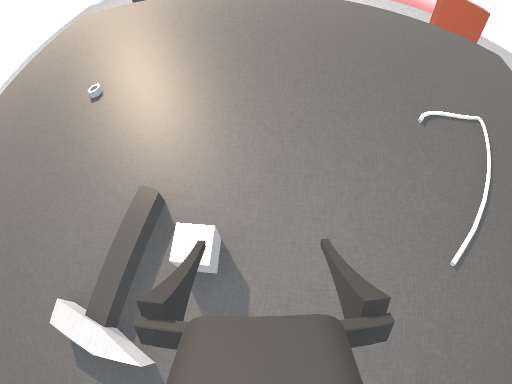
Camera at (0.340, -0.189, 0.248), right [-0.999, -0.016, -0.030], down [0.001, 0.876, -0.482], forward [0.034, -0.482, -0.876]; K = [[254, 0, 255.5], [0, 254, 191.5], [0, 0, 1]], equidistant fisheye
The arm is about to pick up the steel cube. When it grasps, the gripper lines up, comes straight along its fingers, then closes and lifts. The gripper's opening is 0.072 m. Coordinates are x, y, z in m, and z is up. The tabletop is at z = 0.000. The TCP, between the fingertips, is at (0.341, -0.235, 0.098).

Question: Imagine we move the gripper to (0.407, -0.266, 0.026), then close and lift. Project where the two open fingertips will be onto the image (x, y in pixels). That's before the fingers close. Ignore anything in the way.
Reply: (158, 232) and (230, 233)

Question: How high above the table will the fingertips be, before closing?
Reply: 0.026 m

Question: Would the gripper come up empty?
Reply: No.
